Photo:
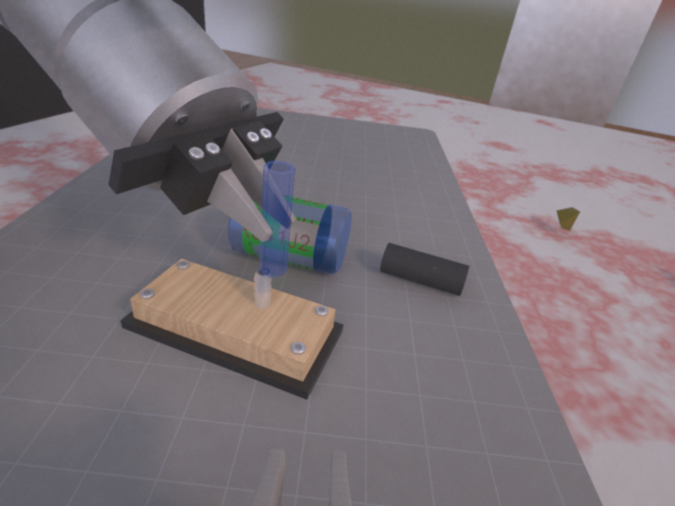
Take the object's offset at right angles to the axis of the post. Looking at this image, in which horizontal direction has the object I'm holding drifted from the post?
To the right.

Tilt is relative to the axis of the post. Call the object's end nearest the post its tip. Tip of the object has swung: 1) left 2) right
1

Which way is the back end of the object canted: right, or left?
It's canted right.

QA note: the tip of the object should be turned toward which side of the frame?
Right
